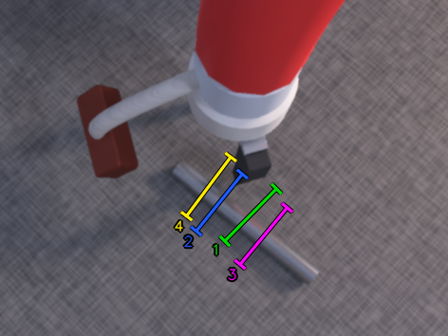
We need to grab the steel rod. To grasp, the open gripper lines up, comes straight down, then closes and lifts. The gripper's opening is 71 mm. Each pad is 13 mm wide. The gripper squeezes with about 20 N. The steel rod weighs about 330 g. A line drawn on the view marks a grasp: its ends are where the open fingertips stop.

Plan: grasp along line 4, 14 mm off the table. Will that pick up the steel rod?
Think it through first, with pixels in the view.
Open fingertips: (186, 216) and (230, 157)
Way in: clear.
The fingers overlap it by 4 mm from their tips.
They meet a corner or a slope.
That's too steep for friction to hold.
Answer: No
